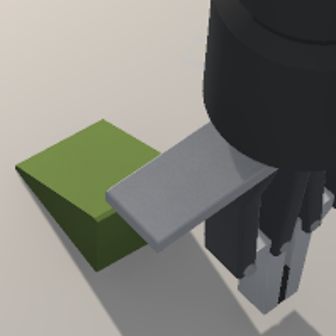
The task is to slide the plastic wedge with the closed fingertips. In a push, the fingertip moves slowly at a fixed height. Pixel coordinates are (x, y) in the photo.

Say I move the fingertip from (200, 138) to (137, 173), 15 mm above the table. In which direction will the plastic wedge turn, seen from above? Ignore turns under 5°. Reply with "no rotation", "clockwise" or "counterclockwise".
no rotation

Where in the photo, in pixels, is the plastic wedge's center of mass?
(111, 192)
